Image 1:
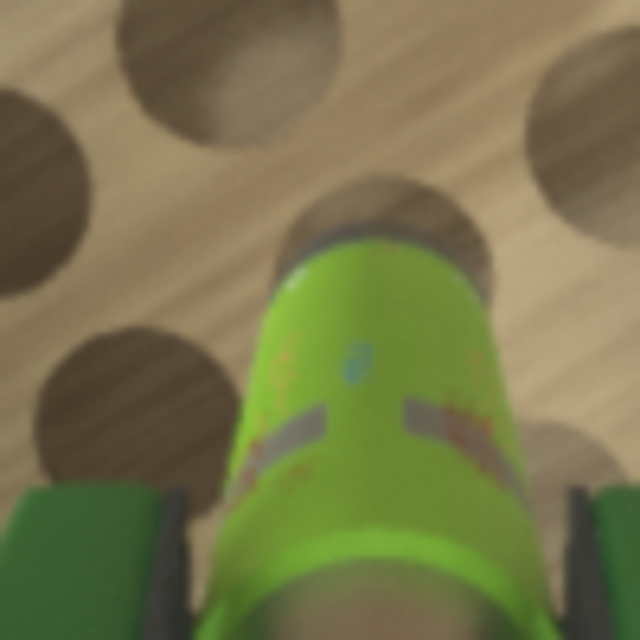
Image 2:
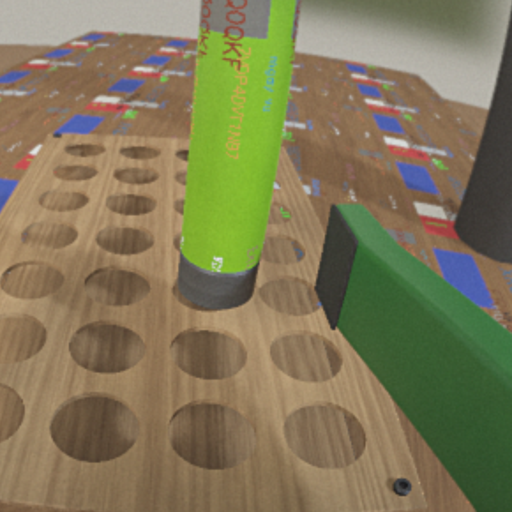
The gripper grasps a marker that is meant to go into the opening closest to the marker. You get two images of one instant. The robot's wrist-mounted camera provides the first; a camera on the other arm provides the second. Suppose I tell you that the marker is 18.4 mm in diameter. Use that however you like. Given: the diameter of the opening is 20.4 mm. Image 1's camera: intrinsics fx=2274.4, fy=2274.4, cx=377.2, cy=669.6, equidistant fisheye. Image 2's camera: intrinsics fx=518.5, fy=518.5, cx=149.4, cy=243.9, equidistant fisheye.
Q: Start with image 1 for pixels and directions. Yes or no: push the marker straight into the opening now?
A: Yes. It's lined up and straight, so push it straight in.

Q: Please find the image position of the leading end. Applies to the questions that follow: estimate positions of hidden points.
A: (377, 326)

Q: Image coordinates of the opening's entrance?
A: (384, 285)

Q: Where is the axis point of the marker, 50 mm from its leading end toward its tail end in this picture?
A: (377, 501)

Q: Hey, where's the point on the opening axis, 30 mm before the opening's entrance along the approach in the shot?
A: (385, 357)

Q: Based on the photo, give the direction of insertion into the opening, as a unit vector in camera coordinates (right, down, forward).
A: [0.00, -0.35, 0.94]

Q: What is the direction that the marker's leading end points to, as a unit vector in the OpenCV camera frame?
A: [0.00, -0.36, 0.93]

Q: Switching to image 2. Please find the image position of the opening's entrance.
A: (208, 351)

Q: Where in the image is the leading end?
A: (215, 287)

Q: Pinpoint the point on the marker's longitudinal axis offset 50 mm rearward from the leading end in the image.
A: (242, 79)

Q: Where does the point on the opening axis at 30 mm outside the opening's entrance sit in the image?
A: (223, 256)

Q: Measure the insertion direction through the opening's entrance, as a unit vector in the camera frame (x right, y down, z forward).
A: [-0.04, 0.84, 0.54]

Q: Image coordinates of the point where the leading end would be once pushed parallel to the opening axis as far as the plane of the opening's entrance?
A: (205, 351)

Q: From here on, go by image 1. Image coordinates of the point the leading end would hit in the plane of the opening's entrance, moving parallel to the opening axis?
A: (377, 279)

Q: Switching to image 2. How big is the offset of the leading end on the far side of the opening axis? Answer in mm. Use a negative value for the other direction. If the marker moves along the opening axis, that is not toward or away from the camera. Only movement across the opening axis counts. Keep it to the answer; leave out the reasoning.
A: 0

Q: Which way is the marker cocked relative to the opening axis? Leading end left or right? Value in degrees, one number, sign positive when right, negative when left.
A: -0.4
